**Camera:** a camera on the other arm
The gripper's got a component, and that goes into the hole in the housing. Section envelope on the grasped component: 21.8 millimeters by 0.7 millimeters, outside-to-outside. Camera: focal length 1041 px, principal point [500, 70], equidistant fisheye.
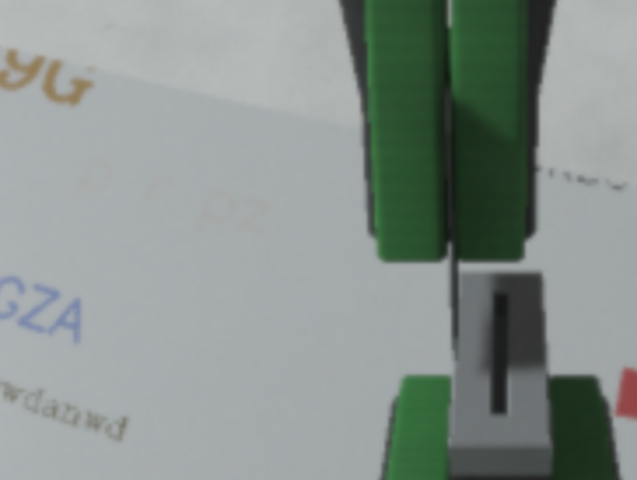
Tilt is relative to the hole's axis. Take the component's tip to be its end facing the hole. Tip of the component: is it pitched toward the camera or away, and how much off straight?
Away, 5°
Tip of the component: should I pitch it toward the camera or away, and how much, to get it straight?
Toward, 5°
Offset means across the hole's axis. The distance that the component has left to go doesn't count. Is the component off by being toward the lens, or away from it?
Away from the lens, 6 mm.
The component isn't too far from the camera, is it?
Yes, it is.
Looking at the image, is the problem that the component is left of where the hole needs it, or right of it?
It's left of it.
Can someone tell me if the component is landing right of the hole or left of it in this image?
It's landing left of it.
